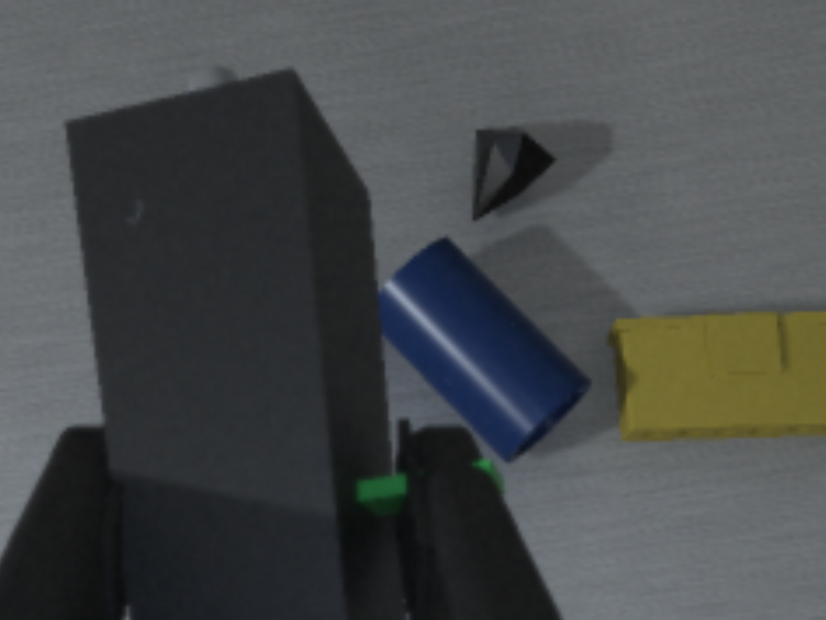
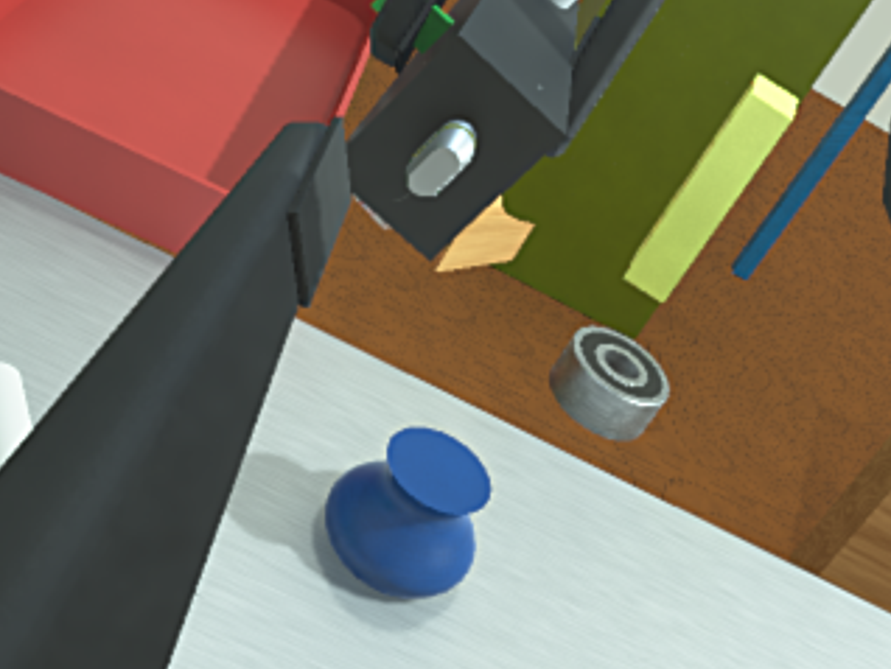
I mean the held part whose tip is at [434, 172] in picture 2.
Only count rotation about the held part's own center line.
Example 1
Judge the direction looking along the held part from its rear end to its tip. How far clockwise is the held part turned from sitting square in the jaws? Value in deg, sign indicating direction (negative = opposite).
-16

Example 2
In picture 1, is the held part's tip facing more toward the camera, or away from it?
Away

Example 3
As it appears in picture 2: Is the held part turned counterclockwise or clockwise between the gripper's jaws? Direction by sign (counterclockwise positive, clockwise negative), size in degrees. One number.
-16

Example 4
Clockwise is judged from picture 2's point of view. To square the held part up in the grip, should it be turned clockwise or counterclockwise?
Counterclockwise

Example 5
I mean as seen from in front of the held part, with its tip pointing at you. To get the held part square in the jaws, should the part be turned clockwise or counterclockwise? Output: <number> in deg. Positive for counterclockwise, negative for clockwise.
16
